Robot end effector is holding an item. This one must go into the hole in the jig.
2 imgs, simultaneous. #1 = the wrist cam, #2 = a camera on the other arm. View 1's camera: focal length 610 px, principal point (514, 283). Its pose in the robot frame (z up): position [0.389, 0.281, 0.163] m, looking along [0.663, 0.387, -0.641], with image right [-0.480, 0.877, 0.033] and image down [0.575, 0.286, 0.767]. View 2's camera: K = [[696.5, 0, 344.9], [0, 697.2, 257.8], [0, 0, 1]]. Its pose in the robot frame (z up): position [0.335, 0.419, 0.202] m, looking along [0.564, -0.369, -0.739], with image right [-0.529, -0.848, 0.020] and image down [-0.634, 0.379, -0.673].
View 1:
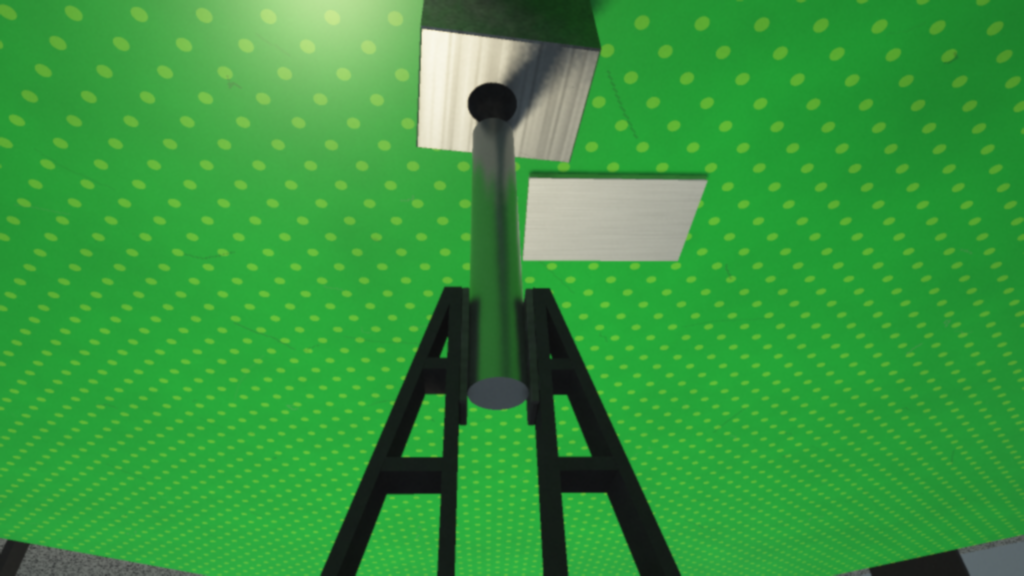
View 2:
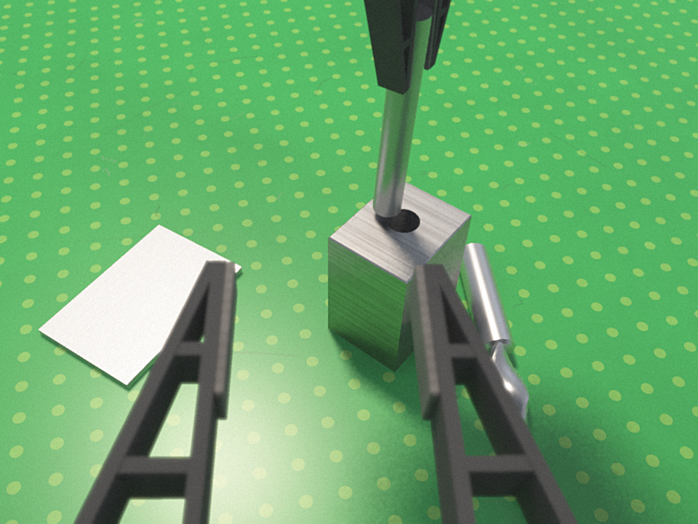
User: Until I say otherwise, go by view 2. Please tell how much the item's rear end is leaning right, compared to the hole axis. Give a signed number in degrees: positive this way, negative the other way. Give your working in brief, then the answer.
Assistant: Tip at (386, 206)
30 mm back along its center line: (397, 131)
If it were straight, that would be at (393, 130)
The difference has a component of 3.7 px right
At about 3.52 px/mm, that's 3.7 / 3.52 = 1.1 mm
Its rear end leans asin(1.1 / 30) = 2° that way, so its tip points left
So: 2
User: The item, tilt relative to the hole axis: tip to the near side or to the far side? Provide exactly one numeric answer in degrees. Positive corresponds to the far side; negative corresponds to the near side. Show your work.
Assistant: Tip at (386, 206)
30 mm back along its center line: (397, 131)
If it were straight, that would be at (393, 130)
The difference has a component of 1.1 px to the near side
At about 2.16 px/mm, that's 1.1 / 2.16 = 0.5 mm
Its rear end leans asin(0.5 / 30) = 1° that way, so its tip points to the far side
So: 1
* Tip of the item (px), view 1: (493, 135)
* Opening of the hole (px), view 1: (492, 104)
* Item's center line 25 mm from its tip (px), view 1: (494, 209)
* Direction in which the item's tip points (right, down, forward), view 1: [-0.04, -0.74, 0.67]
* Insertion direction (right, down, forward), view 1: [-0.03, -0.77, 0.64]
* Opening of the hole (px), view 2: (403, 220)
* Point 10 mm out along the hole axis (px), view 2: (405, 197)
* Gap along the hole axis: 3.1 mm
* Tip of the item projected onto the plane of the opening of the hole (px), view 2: (386, 213)
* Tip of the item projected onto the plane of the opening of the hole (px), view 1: (492, 127)
